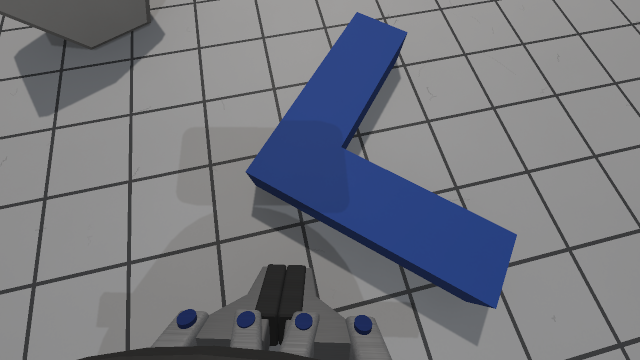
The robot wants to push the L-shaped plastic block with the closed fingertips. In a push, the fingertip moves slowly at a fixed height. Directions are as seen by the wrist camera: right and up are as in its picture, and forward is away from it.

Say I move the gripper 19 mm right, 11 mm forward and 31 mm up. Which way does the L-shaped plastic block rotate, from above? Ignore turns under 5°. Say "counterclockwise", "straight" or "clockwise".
straight
